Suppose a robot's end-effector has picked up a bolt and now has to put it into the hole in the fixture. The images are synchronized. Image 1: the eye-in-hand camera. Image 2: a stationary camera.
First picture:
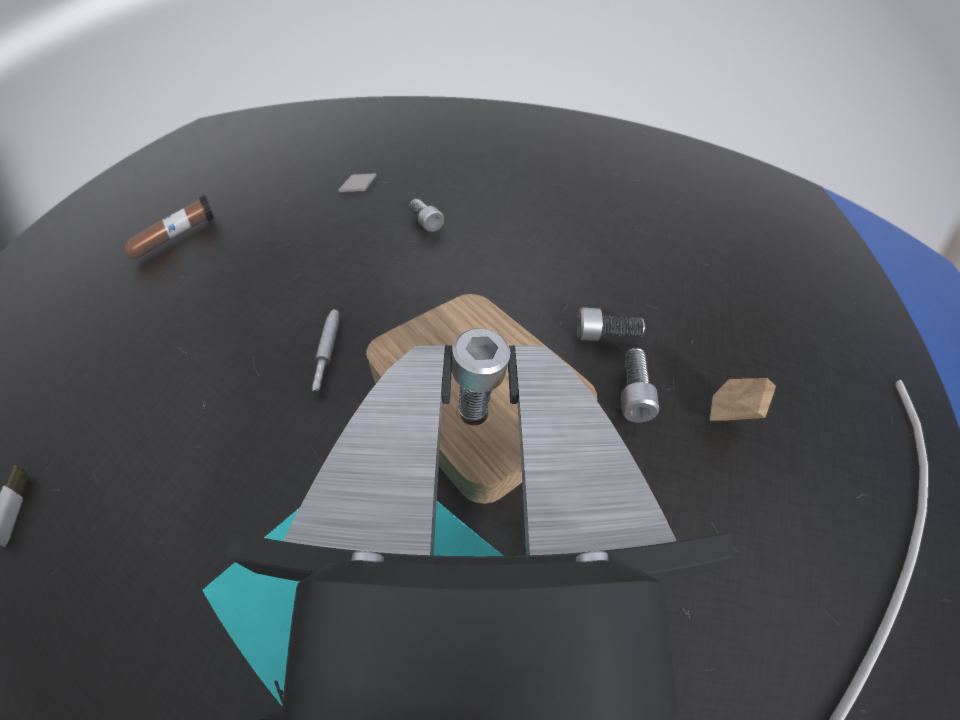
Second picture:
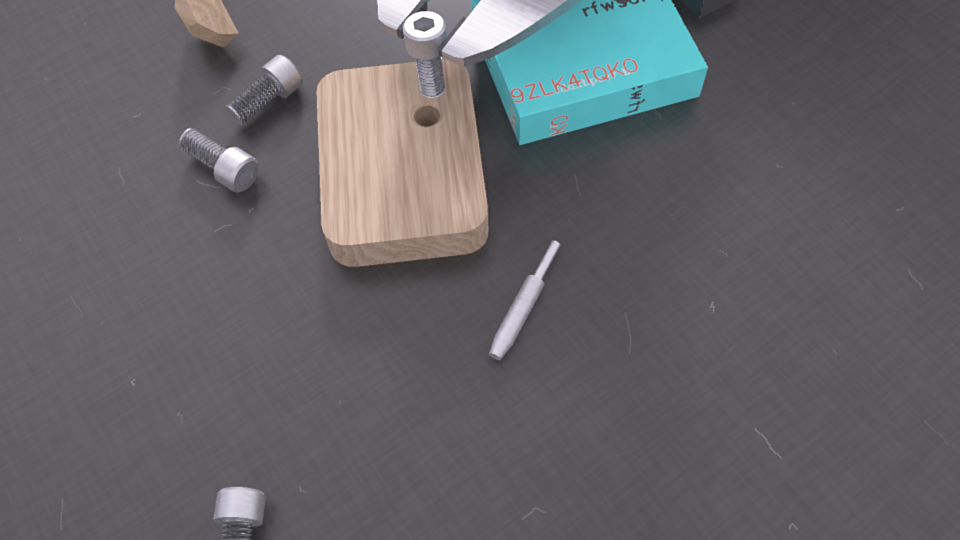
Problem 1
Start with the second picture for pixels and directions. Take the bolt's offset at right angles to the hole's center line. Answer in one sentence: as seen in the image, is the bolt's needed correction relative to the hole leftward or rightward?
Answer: Its needed correction is leftward.

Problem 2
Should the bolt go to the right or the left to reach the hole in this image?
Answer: The left

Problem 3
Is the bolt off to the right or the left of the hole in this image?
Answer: The right

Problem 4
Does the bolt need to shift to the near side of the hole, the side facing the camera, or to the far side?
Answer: near

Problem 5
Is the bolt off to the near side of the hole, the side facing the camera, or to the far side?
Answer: far

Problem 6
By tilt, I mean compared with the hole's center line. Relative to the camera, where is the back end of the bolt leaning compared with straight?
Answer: Away from the camera

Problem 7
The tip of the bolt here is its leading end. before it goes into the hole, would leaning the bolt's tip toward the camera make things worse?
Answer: yes
